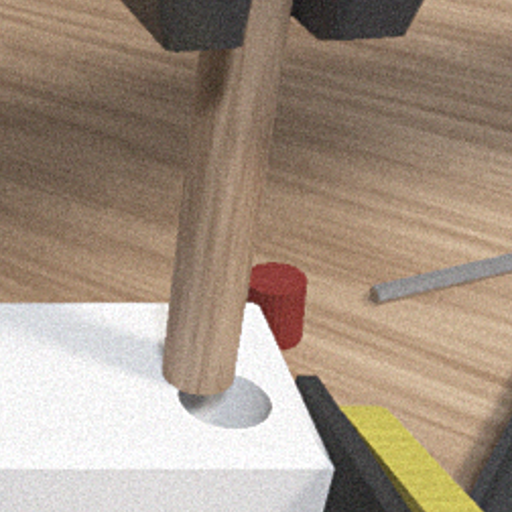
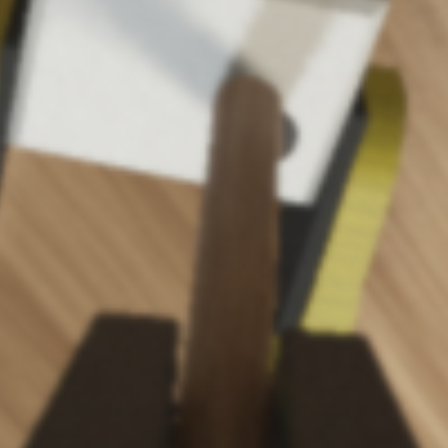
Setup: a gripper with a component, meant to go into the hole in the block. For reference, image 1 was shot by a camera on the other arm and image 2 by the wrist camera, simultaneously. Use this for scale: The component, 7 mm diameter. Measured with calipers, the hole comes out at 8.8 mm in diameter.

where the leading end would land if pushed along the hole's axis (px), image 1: (197, 375)
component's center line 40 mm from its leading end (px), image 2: (222, 421)
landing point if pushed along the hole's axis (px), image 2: (247, 103)
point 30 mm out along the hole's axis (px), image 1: (282, 118)
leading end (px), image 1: (197, 373)
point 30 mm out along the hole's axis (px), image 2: (253, 362)

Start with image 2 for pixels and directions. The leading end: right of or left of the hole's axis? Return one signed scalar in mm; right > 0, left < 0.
-0.7

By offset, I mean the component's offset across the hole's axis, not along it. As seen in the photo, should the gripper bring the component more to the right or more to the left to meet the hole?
It should bring it more to the right.
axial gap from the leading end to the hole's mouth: 0.2 mm

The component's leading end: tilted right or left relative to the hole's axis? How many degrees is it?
right, 2 degrees

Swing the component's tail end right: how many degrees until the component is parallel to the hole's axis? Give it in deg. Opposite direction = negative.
+2
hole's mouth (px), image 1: (224, 399)

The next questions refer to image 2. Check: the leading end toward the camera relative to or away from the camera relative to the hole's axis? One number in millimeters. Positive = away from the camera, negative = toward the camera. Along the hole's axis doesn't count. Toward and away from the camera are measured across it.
-4.1
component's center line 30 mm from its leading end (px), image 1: (235, 95)
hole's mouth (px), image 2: (254, 135)
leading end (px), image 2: (247, 104)

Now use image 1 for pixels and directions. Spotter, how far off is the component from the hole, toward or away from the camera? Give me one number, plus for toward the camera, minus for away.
-3.0 mm
